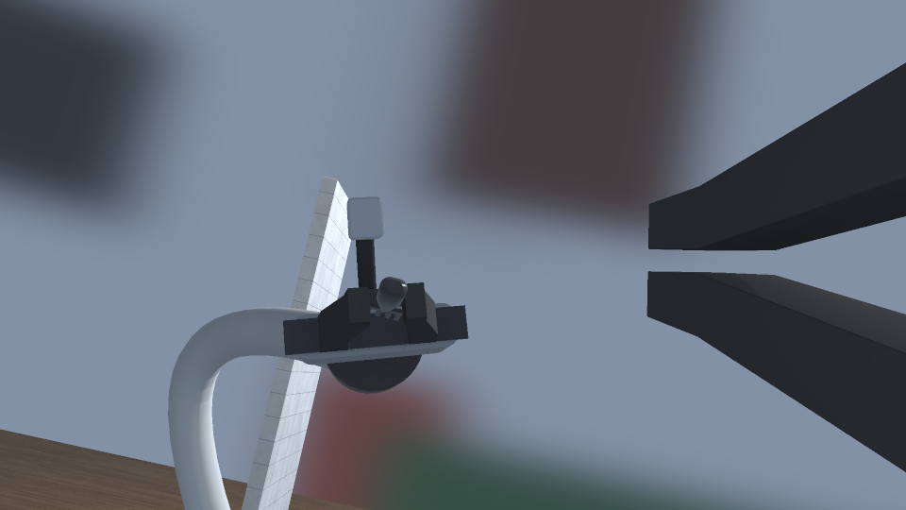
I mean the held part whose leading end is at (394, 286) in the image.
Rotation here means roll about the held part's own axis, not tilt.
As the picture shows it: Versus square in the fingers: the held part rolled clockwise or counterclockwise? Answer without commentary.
Clockwise

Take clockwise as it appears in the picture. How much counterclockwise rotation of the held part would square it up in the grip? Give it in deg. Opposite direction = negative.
17

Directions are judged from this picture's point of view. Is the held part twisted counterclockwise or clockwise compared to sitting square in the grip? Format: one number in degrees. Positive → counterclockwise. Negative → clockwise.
-17

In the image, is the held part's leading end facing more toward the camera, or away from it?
Toward

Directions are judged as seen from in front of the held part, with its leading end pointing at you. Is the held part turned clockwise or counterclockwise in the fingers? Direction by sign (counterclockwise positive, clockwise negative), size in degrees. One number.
-17
